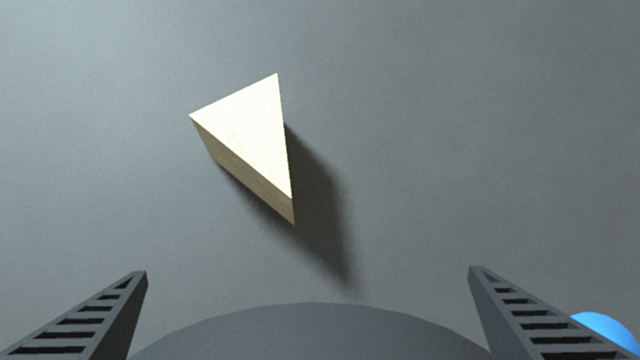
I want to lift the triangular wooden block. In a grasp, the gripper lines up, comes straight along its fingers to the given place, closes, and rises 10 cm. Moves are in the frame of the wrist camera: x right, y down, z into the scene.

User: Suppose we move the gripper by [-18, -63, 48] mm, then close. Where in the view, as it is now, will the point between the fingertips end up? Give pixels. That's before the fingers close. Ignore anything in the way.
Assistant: [263, 84]

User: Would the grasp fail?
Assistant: Yes

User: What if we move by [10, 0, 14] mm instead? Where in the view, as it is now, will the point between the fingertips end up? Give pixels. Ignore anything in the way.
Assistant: [341, 266]

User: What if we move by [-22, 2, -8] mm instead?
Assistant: [227, 287]

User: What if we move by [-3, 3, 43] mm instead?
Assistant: [303, 262]

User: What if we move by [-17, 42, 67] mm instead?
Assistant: [271, 348]

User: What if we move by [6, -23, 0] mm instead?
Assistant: [330, 193]

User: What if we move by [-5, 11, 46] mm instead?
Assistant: [298, 282]

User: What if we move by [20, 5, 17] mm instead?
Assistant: [373, 281]
